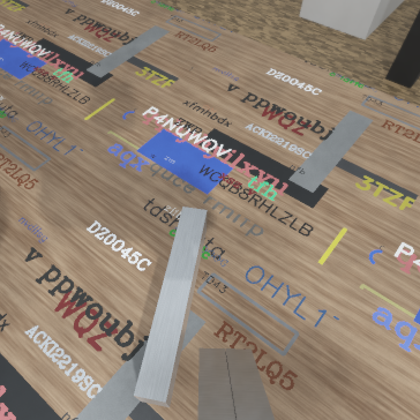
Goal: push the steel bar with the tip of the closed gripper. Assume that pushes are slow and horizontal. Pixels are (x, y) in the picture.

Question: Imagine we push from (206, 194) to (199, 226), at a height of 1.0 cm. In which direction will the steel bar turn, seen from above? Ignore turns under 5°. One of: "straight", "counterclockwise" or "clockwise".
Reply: straight
